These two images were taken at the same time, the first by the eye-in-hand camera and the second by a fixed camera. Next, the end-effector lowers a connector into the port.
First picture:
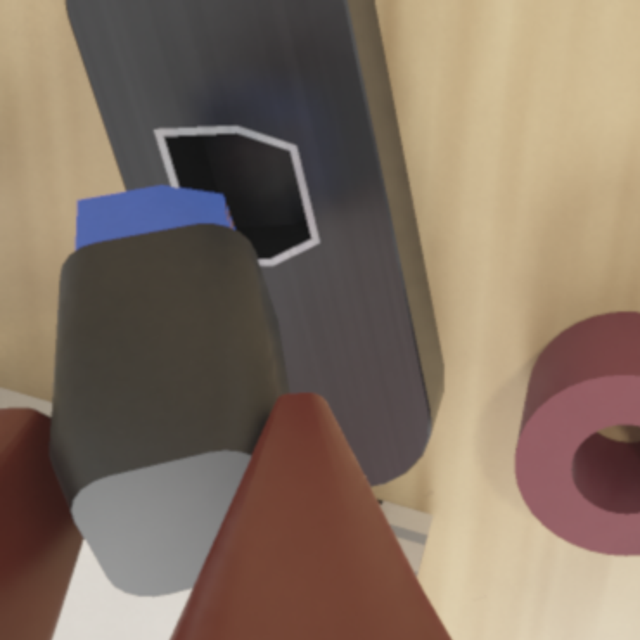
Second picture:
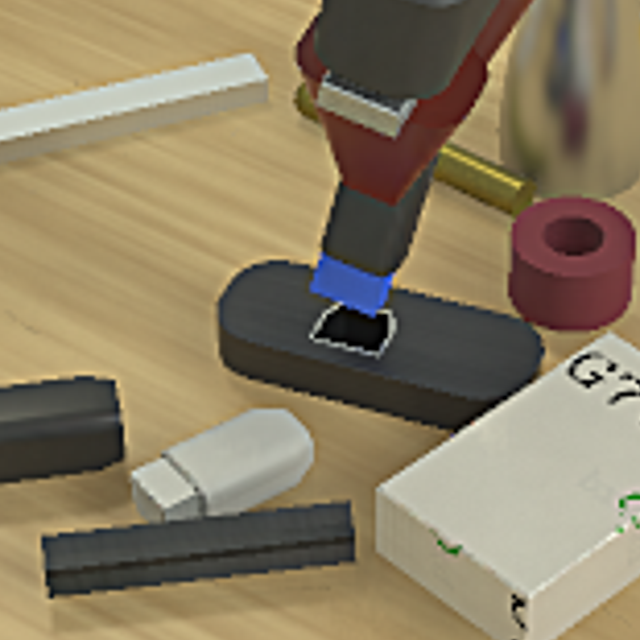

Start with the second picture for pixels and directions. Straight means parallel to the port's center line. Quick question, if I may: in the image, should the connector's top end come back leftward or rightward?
It should come back 16° leftward.

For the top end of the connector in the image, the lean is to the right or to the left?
right

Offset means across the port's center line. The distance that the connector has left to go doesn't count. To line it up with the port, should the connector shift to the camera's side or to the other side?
the other side

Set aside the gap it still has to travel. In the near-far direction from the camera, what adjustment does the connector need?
Move it farther from the camera.

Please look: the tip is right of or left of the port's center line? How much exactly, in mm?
Left, 1.1 mm

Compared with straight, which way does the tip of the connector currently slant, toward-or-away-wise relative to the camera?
Toward the camera
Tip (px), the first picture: x=171, y=248
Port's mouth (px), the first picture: x=242, y=198
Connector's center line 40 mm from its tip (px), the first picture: x=188, y=516
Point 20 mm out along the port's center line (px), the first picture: x=181, y=277
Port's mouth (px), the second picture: x=356, y=326
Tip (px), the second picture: x=350, y=293
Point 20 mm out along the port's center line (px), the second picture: x=355, y=256
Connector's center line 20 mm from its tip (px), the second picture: x=375, y=212
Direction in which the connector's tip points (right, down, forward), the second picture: [-0.28, 0.80, 0.53]
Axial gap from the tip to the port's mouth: 12.4 mm
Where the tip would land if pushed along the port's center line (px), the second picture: x=351, y=337
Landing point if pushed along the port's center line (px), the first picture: x=210, y=201
